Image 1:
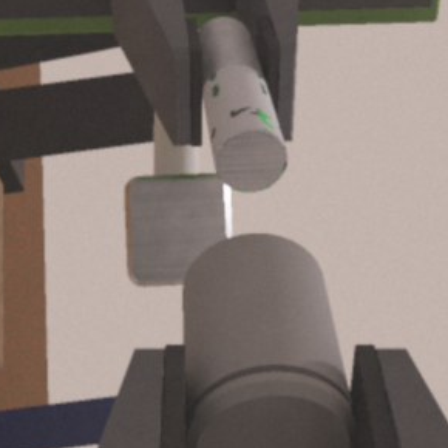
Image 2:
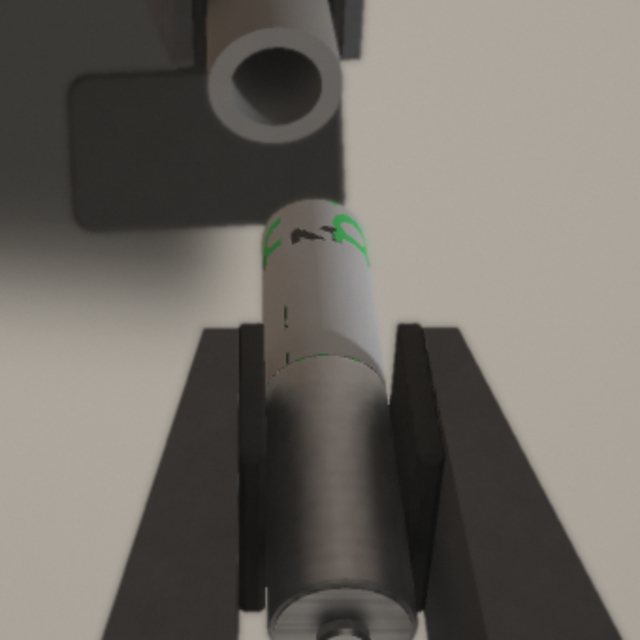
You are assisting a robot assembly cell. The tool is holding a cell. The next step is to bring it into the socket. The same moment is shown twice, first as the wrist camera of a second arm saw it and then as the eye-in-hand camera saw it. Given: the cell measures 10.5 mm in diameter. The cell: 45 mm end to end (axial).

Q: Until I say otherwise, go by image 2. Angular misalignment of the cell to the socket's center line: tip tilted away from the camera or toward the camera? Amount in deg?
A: away, 2°

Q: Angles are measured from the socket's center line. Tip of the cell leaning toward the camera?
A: No

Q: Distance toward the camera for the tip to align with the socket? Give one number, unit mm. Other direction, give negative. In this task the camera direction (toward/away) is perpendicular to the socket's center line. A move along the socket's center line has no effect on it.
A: +0.3

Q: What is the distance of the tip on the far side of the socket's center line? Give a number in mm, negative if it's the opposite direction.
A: +0.3

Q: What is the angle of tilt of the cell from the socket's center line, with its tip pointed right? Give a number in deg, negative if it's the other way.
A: +2

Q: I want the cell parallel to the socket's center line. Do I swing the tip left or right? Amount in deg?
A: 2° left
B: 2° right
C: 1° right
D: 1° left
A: A

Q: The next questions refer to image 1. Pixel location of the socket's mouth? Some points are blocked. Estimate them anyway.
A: (253, 291)

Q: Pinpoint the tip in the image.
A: (251, 162)

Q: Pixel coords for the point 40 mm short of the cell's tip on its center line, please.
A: (224, 52)

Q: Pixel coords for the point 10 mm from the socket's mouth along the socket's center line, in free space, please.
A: (247, 240)

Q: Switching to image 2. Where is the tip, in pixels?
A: (313, 239)

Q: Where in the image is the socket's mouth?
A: (276, 87)

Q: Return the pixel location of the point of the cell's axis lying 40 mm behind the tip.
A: (339, 581)

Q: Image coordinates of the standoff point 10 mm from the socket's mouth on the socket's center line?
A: (281, 133)

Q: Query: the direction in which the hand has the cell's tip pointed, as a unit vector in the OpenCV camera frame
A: [0.00, -0.55, 0.84]

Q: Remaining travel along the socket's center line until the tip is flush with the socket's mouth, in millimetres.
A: 28.8 mm

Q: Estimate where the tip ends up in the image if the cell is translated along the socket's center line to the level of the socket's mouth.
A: (292, 87)

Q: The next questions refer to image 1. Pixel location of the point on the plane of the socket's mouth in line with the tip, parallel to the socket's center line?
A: (270, 290)
